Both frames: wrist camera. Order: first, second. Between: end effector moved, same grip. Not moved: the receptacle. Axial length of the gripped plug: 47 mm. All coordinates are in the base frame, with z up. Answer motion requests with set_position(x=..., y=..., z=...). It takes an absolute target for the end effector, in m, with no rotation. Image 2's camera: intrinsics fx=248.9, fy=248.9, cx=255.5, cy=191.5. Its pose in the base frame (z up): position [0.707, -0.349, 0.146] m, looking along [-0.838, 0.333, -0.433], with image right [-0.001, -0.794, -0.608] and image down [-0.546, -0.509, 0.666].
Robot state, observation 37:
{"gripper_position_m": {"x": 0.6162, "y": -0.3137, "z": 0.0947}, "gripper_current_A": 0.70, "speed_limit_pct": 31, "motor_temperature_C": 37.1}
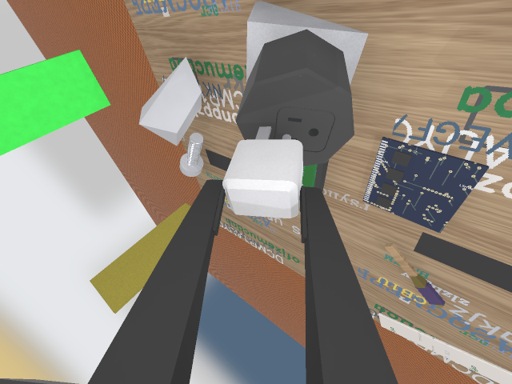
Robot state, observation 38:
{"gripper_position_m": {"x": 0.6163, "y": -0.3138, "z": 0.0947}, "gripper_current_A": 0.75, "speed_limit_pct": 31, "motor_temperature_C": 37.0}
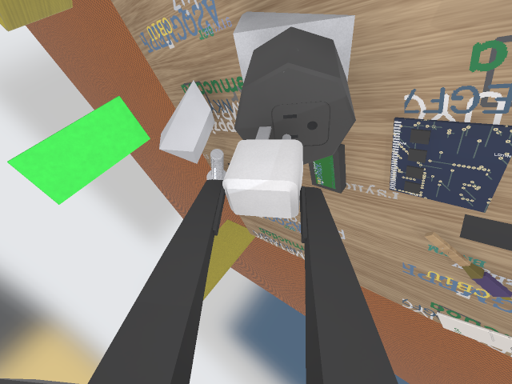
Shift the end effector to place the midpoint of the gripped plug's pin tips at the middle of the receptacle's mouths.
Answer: set_position(x=0.6237, y=-0.3233, z=0.0869)
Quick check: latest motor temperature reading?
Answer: 37.0 C
